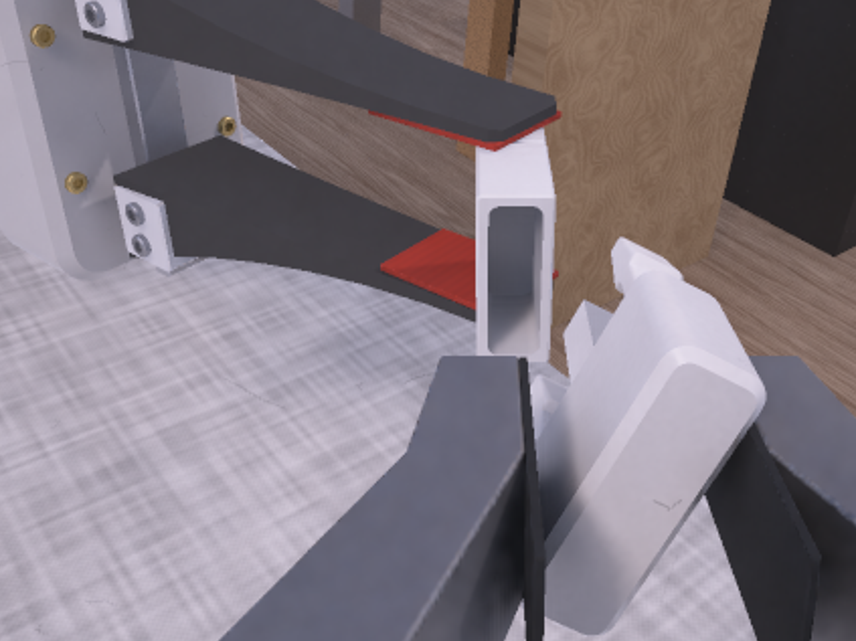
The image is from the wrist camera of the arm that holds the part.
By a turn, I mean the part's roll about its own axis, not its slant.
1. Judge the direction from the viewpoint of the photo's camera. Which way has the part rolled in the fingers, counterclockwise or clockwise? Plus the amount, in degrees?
28° clockwise
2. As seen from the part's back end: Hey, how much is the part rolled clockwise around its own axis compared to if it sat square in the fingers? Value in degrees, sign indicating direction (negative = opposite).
+28
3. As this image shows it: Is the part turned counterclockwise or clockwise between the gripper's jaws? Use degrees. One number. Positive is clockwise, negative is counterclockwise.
+28
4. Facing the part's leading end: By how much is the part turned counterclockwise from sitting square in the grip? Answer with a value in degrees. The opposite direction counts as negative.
+28
